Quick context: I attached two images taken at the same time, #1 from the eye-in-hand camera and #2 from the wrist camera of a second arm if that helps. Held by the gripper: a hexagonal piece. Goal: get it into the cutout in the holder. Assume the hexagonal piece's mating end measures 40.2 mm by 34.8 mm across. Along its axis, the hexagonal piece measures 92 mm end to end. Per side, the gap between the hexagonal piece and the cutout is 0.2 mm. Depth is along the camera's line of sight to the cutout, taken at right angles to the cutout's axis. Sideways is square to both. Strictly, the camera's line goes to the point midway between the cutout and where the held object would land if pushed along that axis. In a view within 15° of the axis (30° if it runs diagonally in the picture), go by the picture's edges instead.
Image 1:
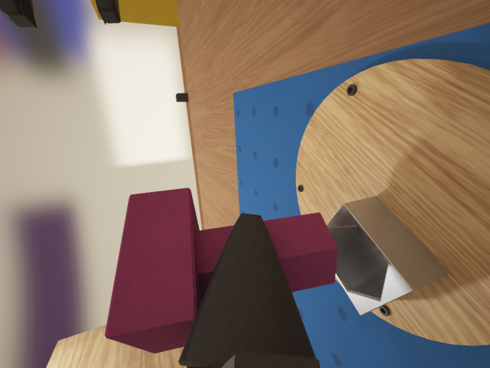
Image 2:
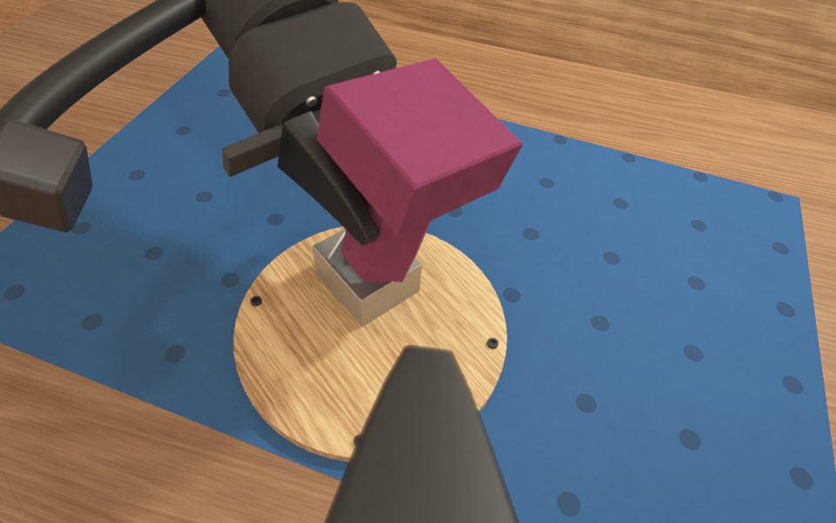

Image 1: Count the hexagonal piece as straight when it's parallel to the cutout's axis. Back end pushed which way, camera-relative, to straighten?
Toward the camera.
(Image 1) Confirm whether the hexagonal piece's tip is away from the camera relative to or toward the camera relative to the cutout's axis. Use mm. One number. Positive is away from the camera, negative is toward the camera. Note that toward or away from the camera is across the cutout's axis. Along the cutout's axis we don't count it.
+2.4
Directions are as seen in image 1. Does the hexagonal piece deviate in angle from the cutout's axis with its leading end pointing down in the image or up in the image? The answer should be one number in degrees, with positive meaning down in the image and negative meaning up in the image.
+7.3
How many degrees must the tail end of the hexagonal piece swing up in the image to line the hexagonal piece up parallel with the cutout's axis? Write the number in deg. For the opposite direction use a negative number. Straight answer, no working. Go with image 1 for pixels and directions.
-7.3
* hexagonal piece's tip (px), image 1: (318, 245)
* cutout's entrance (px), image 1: (351, 260)
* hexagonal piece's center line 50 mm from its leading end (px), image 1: (228, 261)
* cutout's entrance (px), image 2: (366, 254)
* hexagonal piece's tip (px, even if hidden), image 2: (379, 253)
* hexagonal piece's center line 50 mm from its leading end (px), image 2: (401, 188)
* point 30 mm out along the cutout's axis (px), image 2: (365, 217)
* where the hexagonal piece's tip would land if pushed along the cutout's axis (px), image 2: (379, 270)
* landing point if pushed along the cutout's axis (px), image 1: (338, 238)
